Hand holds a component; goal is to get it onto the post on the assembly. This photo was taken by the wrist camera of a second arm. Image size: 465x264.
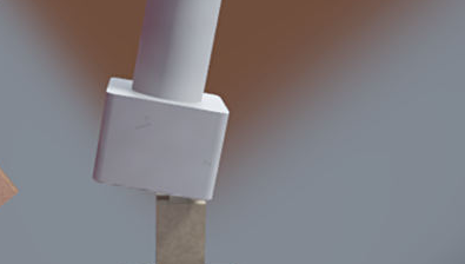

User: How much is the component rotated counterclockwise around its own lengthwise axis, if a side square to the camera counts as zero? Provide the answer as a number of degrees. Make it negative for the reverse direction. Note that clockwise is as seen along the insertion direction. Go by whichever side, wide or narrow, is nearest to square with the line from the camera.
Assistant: 3
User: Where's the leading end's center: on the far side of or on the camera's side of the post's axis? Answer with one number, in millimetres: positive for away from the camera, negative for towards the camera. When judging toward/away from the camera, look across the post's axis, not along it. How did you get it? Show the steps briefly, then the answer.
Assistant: Leading end at x=151, y=177, post at x=180, y=197
Gap along the axis ≈ 3.3 mm
Pushed straight on, it lands at x=151, y=199
Its miss has a component of 1.9 px towards the camera
Scale that way ≈ 1.79 px/mm
Offset = 1.9 / 1.79 = 1.1 mm
Answer: -1.1
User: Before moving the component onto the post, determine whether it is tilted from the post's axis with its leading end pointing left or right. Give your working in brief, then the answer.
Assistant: Leading end at x=151, y=177
20 mm back along its center line: x=176, y=41
If it were straight, that would be at x=151, y=39
The difference has a component of 24.6 px right
At about 7.1 px/mm, that's 24.6 / 7.1 = 3.5 mm
Its tail end leans asin(3.5 / 20) = 10° that way, so its leading end points left
Answer: Left
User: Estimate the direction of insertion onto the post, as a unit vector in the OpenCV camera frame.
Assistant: [0.00, 0.97, 0.23]
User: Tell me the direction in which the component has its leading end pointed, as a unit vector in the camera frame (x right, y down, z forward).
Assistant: [-0.17, 0.96, 0.22]
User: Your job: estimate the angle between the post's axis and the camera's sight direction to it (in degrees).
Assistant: 75
